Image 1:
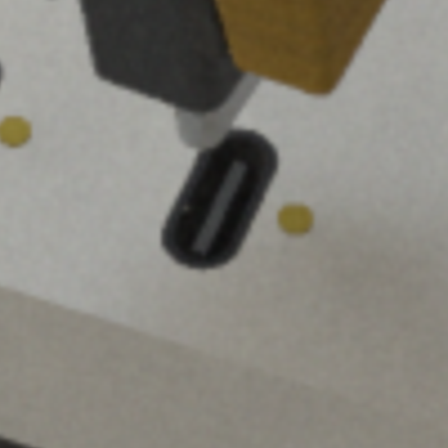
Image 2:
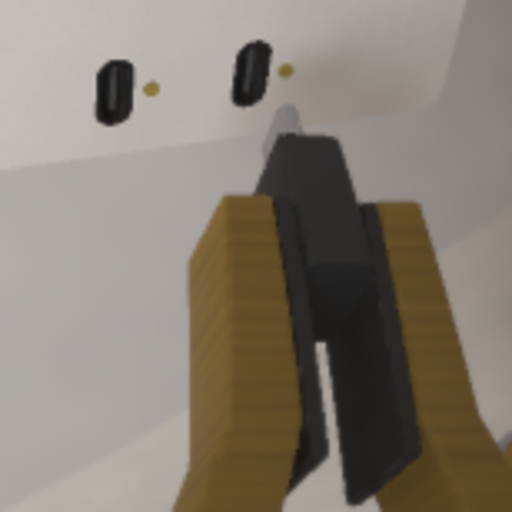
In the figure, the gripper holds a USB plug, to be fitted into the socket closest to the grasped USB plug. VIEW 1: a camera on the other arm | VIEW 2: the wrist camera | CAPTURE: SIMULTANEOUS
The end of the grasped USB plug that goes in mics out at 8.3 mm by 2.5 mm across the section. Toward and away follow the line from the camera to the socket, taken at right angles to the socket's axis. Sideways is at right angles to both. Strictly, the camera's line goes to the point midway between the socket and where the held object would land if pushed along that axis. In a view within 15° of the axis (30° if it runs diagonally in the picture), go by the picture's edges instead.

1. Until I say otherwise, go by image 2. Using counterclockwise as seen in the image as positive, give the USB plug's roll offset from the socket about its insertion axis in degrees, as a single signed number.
-8.4

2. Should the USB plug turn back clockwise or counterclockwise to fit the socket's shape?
counterclockwise

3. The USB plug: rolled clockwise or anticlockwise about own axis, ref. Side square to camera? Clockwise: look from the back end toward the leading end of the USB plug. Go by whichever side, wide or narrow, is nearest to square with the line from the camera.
clockwise

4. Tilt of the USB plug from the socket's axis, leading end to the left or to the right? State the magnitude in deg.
7.4 degrees right

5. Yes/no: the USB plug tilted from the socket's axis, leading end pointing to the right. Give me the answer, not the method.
yes
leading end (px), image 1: (228, 95)
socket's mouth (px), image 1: (220, 198)
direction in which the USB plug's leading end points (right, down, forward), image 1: [0.11, 0.61, 0.78]
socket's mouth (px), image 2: (251, 74)
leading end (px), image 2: (278, 128)
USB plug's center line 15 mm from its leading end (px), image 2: (305, 232)
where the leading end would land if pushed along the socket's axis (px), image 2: (253, 75)
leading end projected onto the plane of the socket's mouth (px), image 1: (224, 200)
